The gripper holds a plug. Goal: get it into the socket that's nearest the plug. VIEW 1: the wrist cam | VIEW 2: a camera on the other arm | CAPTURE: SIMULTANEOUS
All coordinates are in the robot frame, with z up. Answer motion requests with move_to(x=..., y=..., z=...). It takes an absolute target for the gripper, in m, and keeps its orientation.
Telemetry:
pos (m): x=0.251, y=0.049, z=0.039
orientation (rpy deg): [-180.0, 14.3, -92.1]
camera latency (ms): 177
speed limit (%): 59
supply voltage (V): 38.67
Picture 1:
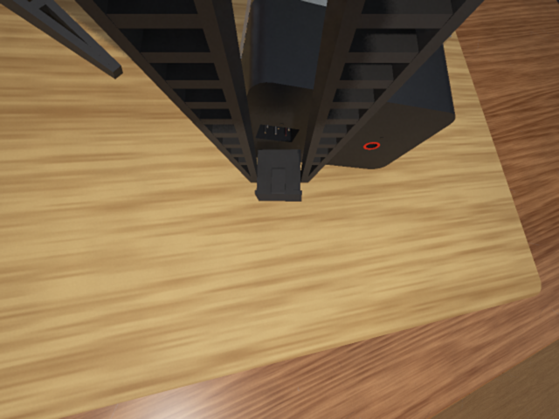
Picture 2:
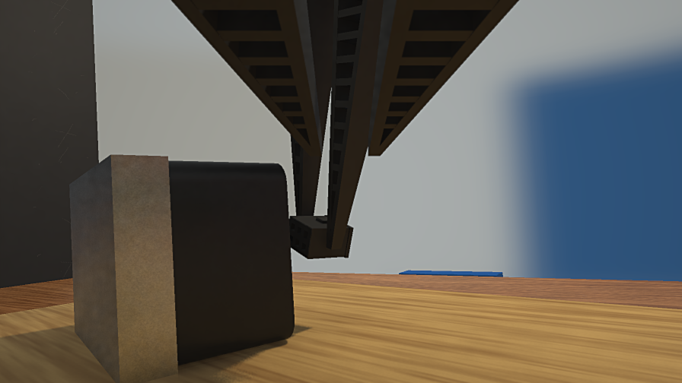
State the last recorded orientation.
[-180.0, 14.3, -92.1]
